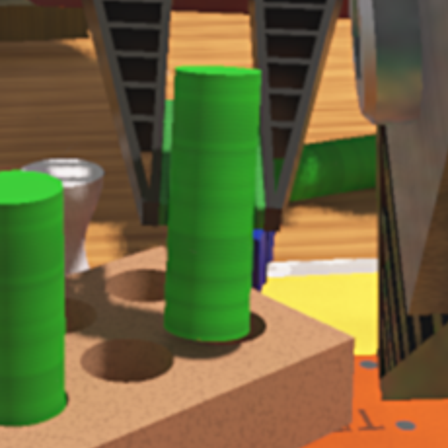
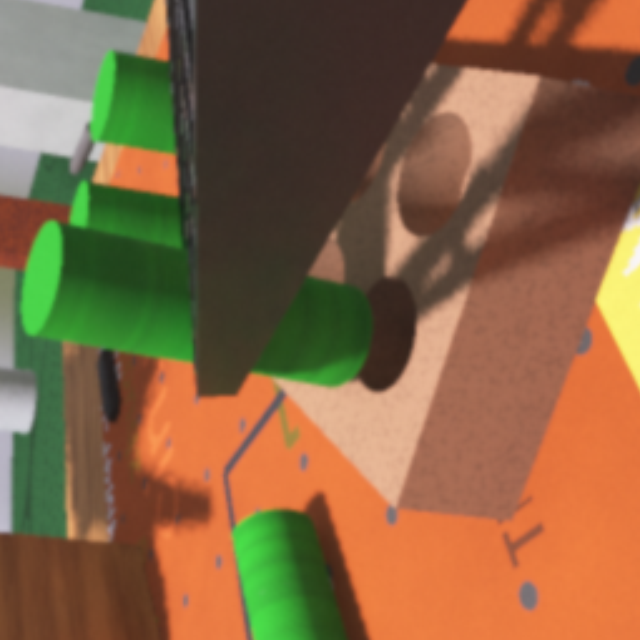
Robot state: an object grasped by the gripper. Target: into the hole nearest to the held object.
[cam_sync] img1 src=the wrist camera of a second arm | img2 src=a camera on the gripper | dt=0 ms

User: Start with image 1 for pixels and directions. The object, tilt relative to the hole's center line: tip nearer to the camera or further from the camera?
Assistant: Nearer

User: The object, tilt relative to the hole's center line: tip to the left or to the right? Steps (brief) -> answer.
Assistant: Tip at (206, 326)
50 mm back along its center line: (216, 89)
If it were straight, that would be at (209, 95)
The difference has a component of 7.3 px to the right
At about 4.92 px/mm, that's 7.3 / 4.92 = 1.5 mm
Its back end leans asin(1.5 / 50) = 2° that way, so its tip points to the left
So: Left

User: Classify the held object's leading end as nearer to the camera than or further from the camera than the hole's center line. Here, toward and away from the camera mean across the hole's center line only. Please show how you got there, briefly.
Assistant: Image 1: tip at (206, 326), hole at (222, 324)
Image 2: tip at (338, 336), hole at (382, 334)
Let g be the gap along the axis, d the offset away from image 1's camera, and s the offset to the right in image 1
s ≈ -3.5 mm
In image 1 it looks -0.7 mm out along the axis: 0.9 g + 0.43 d = -0.7
In image 2 it looks 7.0 mm out along the axis: 0.87 g - 0.42 d - 0.27 s = 7.0
Solving: g = 3.1 mm, d = -8.1 mm
So: Nearer

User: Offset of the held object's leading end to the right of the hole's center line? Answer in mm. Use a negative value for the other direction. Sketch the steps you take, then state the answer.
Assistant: Tip at (206, 326), hole at (222, 324)
Gap along the axis ≈ 3.1 mm
Pushed straight in, it lands at (205, 340)
Its miss has a component of 16.3 px to the left
Scale that way ≈ 4.72 px/mm
Offset = 16.3 / 4.72 = 3.5 mm
So: -3.5
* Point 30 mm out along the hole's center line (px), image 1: (224, 191)
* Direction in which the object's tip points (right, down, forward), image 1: [-0.04, 1.00, 0.06]
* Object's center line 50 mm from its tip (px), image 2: (65, 282)
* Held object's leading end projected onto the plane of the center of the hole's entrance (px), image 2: (354, 338)

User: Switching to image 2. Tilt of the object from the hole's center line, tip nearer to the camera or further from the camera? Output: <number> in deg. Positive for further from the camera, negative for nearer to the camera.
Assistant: +8

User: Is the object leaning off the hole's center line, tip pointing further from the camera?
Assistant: Yes

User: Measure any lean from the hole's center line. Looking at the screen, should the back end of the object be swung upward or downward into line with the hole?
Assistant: downward

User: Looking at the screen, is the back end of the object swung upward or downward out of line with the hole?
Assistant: upward
